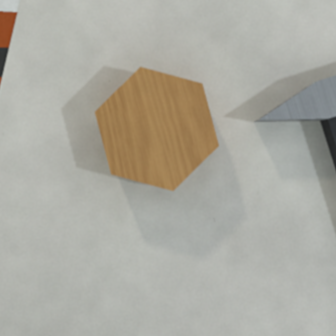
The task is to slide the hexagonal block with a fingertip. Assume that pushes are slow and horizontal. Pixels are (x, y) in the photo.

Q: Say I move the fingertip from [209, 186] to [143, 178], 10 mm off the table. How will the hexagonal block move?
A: It slides, and turns clockwise by about 35° (seen from above).
